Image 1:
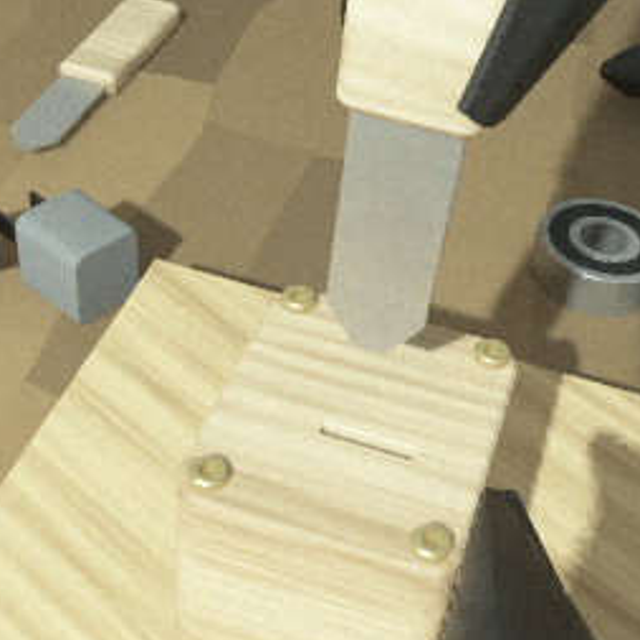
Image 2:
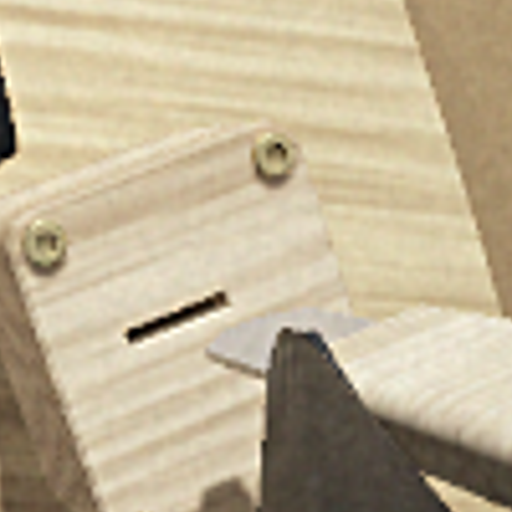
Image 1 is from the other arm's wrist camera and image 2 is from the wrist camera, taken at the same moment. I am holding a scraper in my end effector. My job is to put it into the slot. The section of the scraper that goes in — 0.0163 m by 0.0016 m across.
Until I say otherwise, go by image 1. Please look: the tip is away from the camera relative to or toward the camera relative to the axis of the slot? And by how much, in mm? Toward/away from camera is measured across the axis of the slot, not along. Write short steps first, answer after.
Image 1: tip at (369, 348), slot at (368, 440)
Image 2: tip at (239, 327), slot at (178, 320)
Let g be the gap along the axis, d the offset away from image 1's camera, and s the offset to the right in image 1
s ≈ -2.6 mm
In image 1 it looks 14.7 mm out along the axis: 0.69 g + 0.73 d + 0.01 s = 14.7
In image 2 it looks -1.5 mm across the axis (down is positive): 0.69 d + 0.72 s = -1.5
Solving: g = 20.8 mm, d = 0.5 mm
Answer: Away, 0.5 mm
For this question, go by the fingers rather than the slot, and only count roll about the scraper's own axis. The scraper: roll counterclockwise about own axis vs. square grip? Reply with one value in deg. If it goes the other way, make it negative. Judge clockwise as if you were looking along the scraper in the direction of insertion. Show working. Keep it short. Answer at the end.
Across its tip, its midline runs from (353, 344) to (384, 353)
Square in the fingers, that would run from (358, 339) to (379, 357)
So it's rolled about 32° counterclockwise
Answer: 32
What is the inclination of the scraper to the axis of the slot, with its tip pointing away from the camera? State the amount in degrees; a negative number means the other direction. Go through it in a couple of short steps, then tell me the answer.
Tip at (369, 348)
50 mm back along its center line: (418, 69)
If it were straight, that would be at (416, 68)
The difference has a component of 0.2 px toward the camera
At about 3.88 px/mm, that's 0.2 / 3.88 = 0.1 mm
Its rear end leans asin(0.1 / 50) = 0° that way
Answer: 0
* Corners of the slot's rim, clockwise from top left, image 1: (324, 421), (416, 449), (413, 459), (320, 431)
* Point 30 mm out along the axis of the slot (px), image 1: (392, 310)
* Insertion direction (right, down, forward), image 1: [-0.07, 0.68, 0.73]
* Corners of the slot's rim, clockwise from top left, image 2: (125, 332), (225, 292), (230, 307), (130, 347)
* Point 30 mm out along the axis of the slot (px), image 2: (244, 340)
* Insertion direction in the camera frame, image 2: [-0.11, -0.04, 0.99]
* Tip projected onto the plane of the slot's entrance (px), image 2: (194, 314)
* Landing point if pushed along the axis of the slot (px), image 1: (354, 435)
